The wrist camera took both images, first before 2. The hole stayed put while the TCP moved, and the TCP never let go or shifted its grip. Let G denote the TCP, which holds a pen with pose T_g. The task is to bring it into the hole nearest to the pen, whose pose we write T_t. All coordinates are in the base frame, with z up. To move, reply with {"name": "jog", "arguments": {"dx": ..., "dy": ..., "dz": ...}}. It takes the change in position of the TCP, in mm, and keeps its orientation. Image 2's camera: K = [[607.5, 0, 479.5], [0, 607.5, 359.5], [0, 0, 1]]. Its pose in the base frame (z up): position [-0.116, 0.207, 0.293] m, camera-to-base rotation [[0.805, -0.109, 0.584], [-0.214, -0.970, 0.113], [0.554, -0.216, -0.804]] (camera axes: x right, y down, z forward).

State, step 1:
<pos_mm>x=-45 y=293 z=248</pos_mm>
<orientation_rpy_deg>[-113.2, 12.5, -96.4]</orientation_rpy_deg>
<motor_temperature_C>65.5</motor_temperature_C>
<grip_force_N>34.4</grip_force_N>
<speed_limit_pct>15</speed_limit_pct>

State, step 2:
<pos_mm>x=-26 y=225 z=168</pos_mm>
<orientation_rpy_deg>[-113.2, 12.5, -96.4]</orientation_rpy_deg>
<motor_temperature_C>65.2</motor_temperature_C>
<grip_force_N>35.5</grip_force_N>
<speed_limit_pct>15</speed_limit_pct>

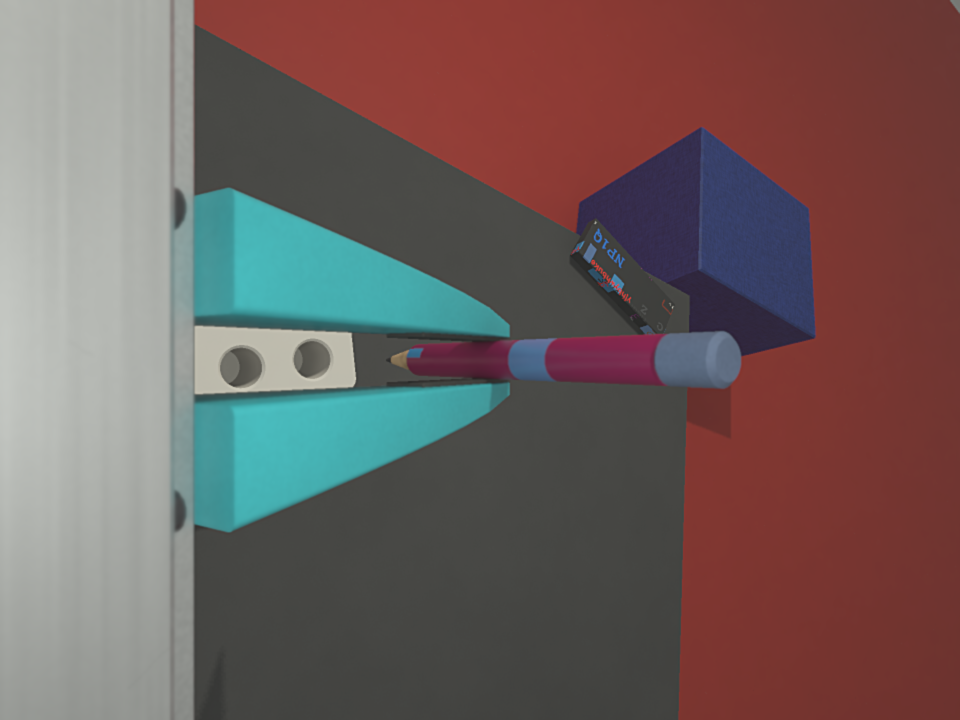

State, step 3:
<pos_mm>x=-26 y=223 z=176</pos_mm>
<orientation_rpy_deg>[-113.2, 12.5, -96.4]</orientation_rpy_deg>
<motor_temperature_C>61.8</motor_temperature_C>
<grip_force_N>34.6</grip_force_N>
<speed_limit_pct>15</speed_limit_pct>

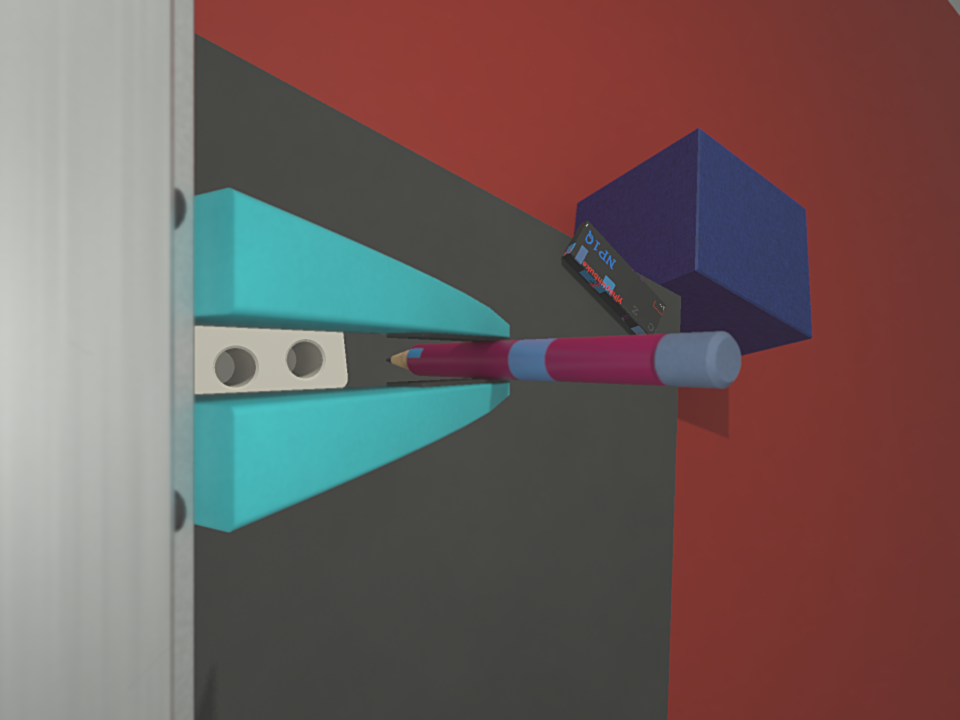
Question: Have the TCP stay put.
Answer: {"name": "jog", "arguments": {"dx": 0, "dy": 0, "dz": 0}}

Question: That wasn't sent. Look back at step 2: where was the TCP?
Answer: x=-26 y=225 z=168
